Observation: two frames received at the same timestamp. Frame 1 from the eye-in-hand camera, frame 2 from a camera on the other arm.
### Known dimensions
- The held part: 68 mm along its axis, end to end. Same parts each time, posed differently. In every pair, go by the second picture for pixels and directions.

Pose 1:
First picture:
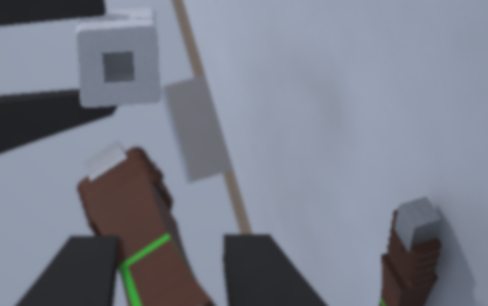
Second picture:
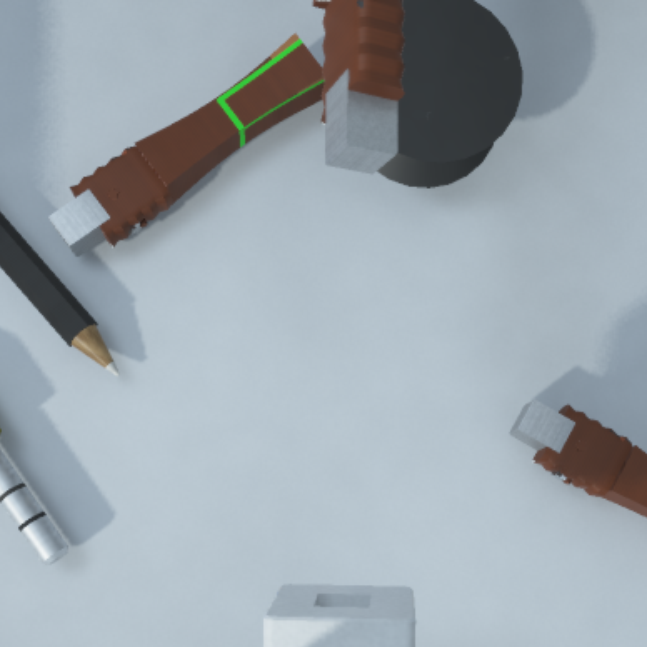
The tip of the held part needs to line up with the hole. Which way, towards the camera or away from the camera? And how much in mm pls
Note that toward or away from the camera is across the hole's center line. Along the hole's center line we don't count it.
0 mm
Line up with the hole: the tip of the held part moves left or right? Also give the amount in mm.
Left, 2 mm
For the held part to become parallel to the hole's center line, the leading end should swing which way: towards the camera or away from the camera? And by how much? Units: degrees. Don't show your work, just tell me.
Away, 10.8°
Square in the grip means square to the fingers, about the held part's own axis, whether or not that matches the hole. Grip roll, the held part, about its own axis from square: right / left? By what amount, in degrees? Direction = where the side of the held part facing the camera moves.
Right, 29.9°
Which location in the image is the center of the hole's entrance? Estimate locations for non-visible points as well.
(343, 600)

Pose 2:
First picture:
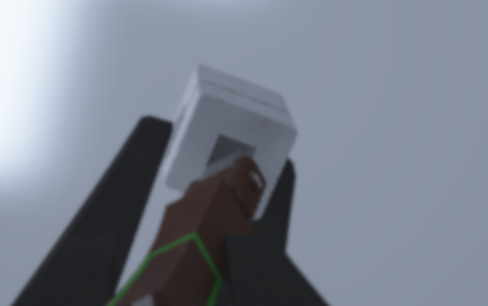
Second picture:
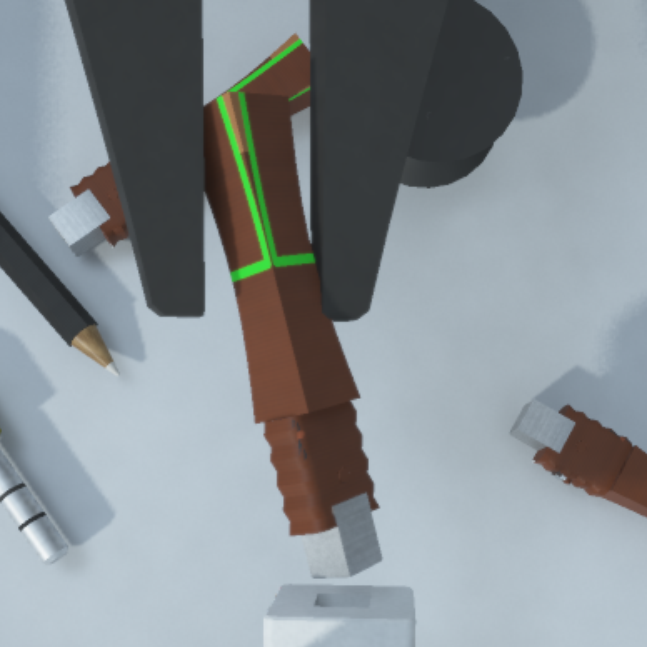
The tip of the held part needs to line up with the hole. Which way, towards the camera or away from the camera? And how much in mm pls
Away, 1 mm
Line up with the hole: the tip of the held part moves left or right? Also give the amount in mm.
Left, 1 mm
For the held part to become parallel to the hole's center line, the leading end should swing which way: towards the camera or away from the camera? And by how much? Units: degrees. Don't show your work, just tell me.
Towards, 0.6°
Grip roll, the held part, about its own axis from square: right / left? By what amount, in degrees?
Right, 30.1°
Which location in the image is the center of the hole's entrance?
(343, 600)

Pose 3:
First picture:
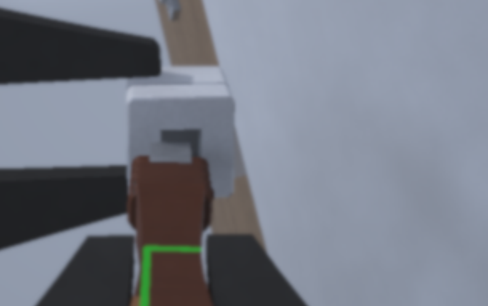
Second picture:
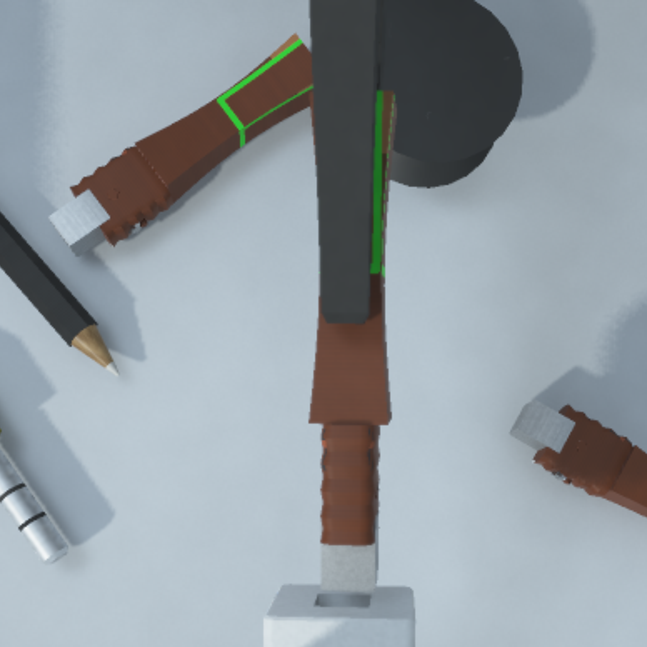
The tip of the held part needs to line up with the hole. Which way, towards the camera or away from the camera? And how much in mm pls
Away, 2 mm
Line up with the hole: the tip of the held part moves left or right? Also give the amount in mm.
Left, 1 mm
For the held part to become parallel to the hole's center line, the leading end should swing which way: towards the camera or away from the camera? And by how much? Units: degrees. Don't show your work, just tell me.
Towards, 2.3°
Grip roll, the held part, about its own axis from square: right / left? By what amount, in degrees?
Left, 2.2°
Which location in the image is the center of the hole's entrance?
(343, 600)
